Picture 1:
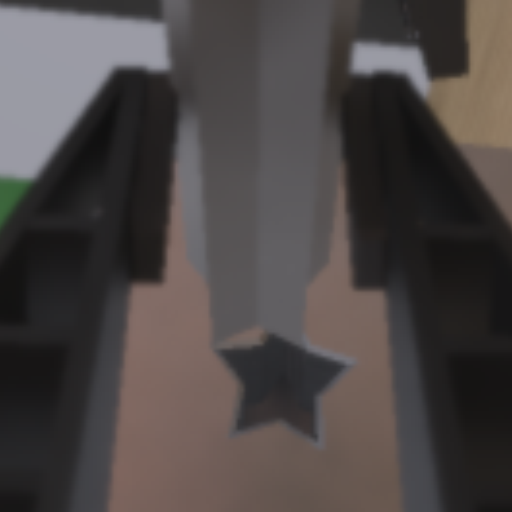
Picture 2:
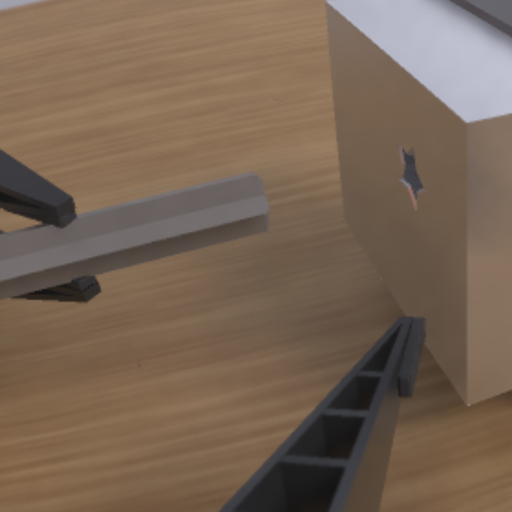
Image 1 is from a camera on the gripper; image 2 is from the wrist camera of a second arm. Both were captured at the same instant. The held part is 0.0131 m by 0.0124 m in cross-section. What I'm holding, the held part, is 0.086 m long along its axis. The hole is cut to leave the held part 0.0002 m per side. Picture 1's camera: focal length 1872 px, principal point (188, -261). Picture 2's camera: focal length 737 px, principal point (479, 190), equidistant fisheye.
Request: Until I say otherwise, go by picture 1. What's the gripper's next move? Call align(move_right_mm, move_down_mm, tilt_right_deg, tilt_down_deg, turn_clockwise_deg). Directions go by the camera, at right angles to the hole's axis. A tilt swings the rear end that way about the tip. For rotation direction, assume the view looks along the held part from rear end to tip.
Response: align(2.6, 0.3, 0, 0, 5)

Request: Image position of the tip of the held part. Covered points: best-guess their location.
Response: (257, 287)

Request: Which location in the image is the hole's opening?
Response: (281, 377)

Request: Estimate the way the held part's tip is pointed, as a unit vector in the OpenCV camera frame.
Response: [0.03, 0.54, 0.84]

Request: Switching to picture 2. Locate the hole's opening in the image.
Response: (409, 174)

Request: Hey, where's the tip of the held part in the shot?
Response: (264, 198)

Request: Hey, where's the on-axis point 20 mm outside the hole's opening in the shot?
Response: (323, 195)

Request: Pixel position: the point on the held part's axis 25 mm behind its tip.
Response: (147, 227)

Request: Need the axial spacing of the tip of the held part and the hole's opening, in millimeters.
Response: 32.6

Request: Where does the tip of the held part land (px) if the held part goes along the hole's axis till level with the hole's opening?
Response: (409, 163)

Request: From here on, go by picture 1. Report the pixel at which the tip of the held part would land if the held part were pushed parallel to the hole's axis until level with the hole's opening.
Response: (256, 375)
